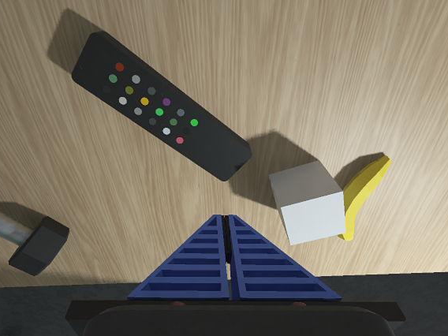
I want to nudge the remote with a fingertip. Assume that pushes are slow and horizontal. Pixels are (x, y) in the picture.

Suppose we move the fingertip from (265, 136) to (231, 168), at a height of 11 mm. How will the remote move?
It slides, and turns clockwise by about 20° (seen from above).
